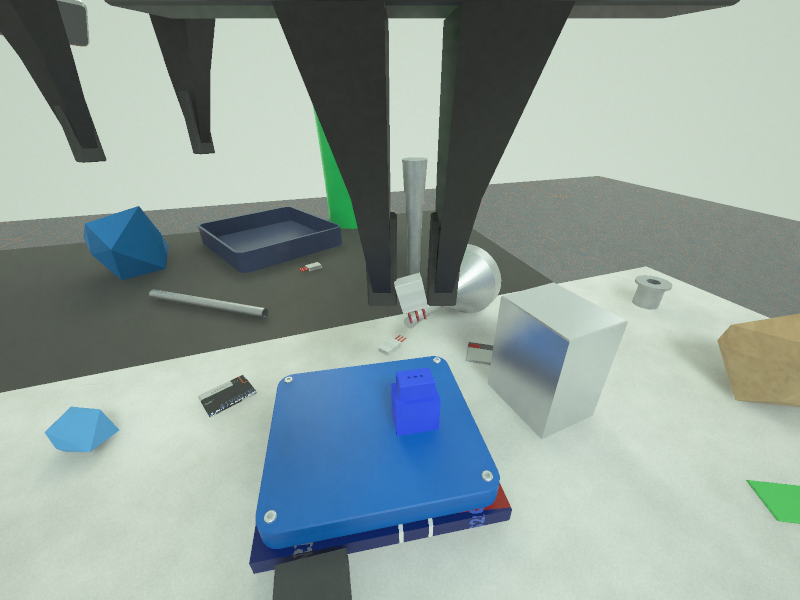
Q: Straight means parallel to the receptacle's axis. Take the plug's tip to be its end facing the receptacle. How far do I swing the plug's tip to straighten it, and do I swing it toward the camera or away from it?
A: 19°, toward the camera
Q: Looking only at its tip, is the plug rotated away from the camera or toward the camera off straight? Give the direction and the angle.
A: Away from the camera, 19°
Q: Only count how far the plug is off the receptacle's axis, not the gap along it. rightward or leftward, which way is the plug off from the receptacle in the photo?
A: rightward
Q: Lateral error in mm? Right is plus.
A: 0.9 mm
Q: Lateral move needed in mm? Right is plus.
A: -0.9 mm
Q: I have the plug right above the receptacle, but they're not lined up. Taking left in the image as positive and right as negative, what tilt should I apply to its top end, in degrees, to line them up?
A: -10°
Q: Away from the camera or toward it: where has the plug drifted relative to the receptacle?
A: Toward it
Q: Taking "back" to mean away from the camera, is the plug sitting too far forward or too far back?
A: too far forward
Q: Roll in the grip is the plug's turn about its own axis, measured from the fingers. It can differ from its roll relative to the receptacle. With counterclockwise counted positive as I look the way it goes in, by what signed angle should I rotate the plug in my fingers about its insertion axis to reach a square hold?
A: -10°
